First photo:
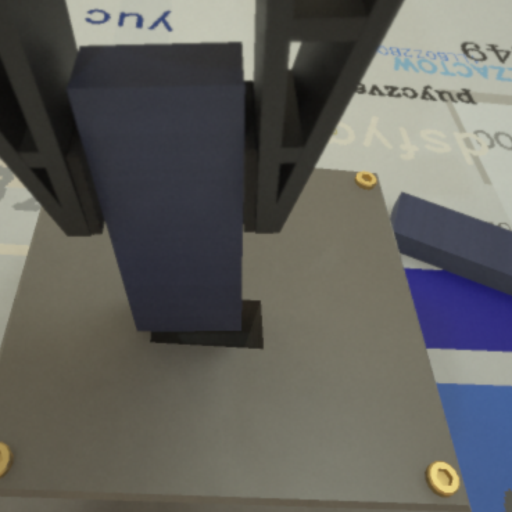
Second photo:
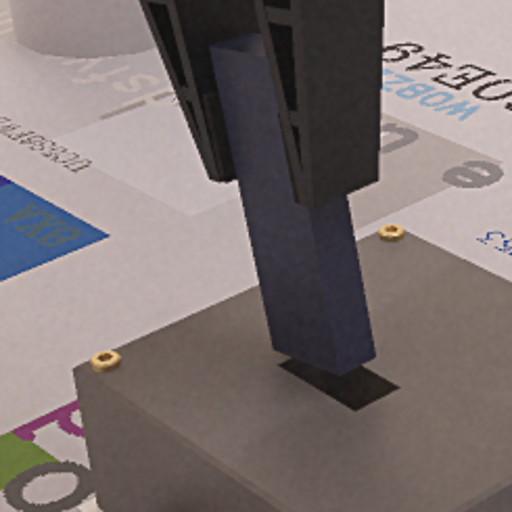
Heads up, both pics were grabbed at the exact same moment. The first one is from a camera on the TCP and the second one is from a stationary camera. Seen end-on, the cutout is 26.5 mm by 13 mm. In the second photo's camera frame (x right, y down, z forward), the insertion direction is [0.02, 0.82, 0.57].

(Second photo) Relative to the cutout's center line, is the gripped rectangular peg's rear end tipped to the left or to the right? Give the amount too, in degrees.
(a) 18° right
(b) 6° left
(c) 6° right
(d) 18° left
b
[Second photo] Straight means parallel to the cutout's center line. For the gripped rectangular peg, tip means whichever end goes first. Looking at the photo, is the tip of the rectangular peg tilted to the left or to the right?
To the right.
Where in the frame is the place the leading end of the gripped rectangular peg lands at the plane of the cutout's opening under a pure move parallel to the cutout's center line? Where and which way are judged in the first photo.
[188, 319]
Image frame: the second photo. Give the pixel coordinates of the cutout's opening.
[338, 376]
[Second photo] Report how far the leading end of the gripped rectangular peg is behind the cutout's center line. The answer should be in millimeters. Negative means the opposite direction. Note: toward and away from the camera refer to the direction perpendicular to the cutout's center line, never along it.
3.7
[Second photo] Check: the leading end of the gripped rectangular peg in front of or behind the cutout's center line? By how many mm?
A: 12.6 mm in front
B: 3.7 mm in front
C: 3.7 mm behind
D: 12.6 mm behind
C
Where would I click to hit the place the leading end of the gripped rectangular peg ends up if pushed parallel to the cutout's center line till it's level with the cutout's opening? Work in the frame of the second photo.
[325, 368]
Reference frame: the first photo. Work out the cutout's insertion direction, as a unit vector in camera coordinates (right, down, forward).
[-0.12, 0.67, 0.73]
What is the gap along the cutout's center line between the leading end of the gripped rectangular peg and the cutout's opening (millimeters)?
3.8
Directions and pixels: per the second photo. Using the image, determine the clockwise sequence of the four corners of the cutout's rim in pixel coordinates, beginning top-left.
[277, 365], [322, 343], [401, 387], [355, 411]
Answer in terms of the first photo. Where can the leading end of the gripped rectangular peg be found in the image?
[189, 311]
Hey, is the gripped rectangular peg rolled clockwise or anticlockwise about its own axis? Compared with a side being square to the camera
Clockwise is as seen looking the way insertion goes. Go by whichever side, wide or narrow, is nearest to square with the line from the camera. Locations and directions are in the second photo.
anticlockwise
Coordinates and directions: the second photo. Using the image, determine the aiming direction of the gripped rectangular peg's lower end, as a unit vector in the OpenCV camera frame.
[0.13, 0.87, 0.47]
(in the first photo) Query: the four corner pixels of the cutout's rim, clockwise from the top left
[154, 293], [260, 300], [263, 349], [149, 342]
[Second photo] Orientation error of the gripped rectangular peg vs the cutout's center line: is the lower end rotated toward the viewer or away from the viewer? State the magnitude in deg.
7° toward
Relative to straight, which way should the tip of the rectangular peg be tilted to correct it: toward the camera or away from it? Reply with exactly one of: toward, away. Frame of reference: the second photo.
away
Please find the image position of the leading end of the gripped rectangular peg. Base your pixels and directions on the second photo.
[324, 353]
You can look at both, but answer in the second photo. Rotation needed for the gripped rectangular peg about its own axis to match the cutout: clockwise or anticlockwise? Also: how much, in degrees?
0°
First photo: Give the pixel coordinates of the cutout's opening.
[207, 320]
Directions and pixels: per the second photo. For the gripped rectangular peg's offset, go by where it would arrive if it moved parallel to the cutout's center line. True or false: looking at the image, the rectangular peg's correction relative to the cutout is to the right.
True
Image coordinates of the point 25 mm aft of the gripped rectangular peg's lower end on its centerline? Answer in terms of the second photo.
[303, 247]
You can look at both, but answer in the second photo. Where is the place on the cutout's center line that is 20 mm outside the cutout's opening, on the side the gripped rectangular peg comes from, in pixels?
[332, 296]
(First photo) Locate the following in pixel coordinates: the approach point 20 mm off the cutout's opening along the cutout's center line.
[218, 274]
